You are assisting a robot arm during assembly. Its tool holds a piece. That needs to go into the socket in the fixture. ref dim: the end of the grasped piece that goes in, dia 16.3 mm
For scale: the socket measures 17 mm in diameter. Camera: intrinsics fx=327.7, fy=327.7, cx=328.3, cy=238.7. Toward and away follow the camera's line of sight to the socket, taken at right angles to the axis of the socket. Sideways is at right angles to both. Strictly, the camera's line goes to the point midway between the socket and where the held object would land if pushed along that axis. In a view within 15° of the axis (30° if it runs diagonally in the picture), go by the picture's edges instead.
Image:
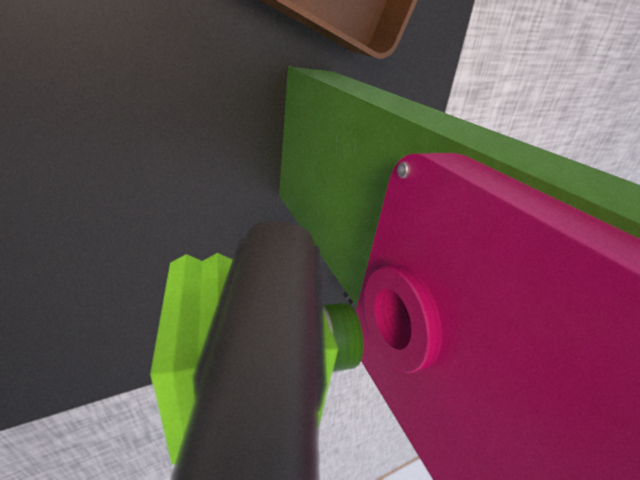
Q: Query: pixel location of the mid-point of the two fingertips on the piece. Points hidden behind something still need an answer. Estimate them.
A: (272, 319)
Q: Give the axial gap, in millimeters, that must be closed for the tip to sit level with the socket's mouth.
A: 14 mm
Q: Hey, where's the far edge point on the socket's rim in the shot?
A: (376, 323)
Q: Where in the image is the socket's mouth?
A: (391, 318)
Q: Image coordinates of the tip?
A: (350, 334)
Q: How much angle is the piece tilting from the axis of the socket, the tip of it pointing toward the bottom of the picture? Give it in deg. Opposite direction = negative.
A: 7
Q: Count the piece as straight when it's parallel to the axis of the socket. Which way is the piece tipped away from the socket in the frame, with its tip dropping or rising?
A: dropping
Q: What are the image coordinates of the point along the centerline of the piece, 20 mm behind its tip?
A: (272, 344)
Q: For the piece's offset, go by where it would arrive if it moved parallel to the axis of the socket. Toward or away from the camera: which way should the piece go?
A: Away from the camera
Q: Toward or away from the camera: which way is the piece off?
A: Toward the camera
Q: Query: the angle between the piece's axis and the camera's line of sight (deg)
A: 70
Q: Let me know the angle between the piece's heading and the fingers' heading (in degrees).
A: 77
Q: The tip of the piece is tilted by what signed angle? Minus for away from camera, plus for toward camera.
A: +5°
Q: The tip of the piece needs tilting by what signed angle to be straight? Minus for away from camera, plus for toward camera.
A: -5°
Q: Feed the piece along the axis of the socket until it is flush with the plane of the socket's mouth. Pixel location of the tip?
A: (395, 322)
